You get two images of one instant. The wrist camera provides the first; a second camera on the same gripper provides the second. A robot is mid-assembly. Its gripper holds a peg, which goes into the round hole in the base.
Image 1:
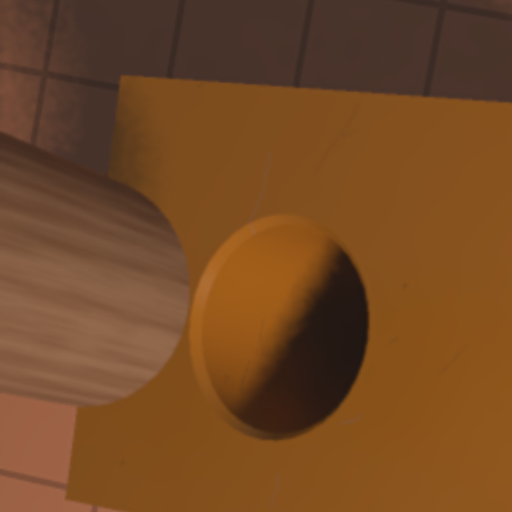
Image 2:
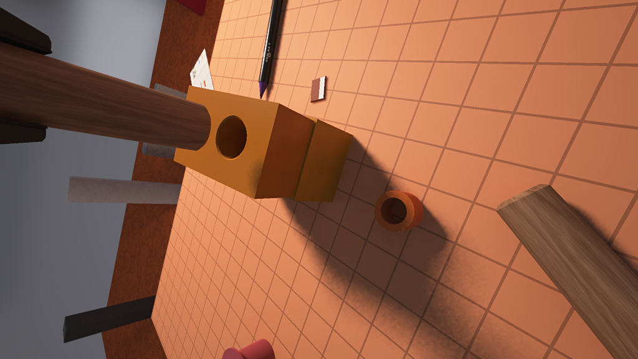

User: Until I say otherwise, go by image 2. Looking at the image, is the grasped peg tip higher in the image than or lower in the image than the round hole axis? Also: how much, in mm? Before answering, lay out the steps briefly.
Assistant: Tip at [201, 128], round hole at [230, 137]
Gap along the axis ≈ 19.9 mm
Pushed straight in, it lands at [233, 136]
Its miss has a component of 1.9 px toward the top of the picture
Scale that way ≈ 1.77 px/mm
Offset = 1.9 / 1.77 = 1.1 mm
Answer: Higher, 1.1 mm
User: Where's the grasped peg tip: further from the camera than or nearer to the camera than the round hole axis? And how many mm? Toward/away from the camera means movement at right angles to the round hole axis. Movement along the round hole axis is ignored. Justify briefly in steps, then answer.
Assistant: Image 2: tip at [201, 128], round hole at [230, 137]
Image 1: tip at [99, 296], round hole at [277, 327]
Let g be the gap along the axis, d the offset away from image 2's camera, and s the offset downward in image 2
s ≈ -1.1 mm
In image 2 it looks 13.7 mm out along the axis: 0.77 g + 0.64 d = 13.7
In image 1 it looks 15.8 mm out along the axis: 0.71 g - 0.7 d + 0.1 s = 15.8
Solving: g = 19.9 mm, d = -2.5 mm
Answer: Nearer, 2.5 mm
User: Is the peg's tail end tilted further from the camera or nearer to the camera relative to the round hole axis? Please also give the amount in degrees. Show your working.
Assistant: If it were straight, the peg would be seen about 56° from end-on
It's seen about 67° from end-on
Its tail end leans 67 - 56 = 11° further from the camera, so its tip points nearer to the camera
Answer: Further, 11°
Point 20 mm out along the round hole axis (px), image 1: [118, 286]
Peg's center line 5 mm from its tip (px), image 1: [59, 284]
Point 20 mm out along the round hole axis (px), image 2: [198, 130]
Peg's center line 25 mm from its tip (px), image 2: [140, 114]
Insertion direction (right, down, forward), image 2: [0.49, 0.02, 0.87]
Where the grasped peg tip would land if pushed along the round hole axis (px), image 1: [259, 336]
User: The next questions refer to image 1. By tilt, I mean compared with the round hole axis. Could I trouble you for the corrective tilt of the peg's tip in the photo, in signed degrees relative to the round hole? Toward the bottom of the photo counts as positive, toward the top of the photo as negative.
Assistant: -2°
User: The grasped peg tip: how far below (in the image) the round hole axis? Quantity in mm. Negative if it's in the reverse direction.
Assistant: +1.4
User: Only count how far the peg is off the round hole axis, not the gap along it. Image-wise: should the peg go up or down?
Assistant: Up
